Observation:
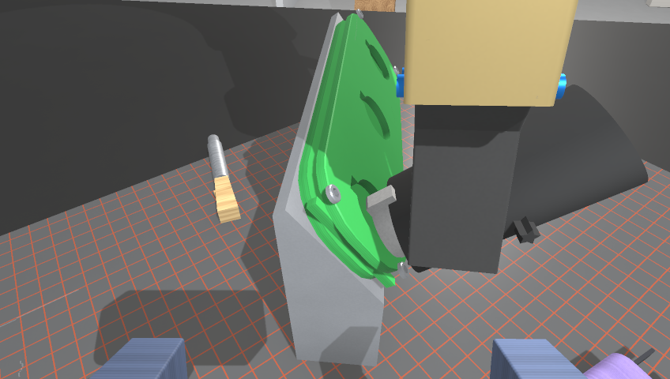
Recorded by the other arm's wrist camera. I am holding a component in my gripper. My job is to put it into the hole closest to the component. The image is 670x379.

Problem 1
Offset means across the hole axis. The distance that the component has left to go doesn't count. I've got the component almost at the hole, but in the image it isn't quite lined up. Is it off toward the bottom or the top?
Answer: bottom
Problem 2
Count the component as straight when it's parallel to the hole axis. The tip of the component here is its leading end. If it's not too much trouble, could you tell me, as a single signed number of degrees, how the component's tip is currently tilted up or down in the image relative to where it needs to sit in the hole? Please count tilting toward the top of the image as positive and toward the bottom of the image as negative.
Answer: -3°
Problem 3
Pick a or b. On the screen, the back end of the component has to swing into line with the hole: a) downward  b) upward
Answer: a
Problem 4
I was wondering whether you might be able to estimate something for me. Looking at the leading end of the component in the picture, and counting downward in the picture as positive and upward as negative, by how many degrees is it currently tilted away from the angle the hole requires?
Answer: +3°
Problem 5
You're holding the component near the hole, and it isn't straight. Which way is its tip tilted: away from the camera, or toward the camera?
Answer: toward
